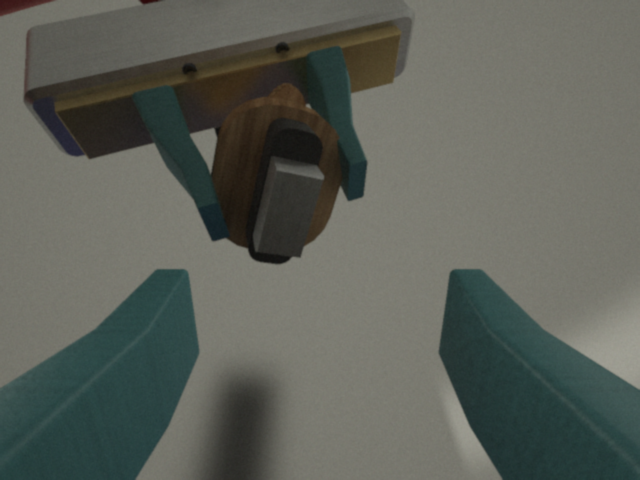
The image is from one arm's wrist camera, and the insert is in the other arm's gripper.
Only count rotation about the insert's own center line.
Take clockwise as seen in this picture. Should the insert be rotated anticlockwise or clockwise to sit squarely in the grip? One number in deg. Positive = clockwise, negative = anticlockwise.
-26
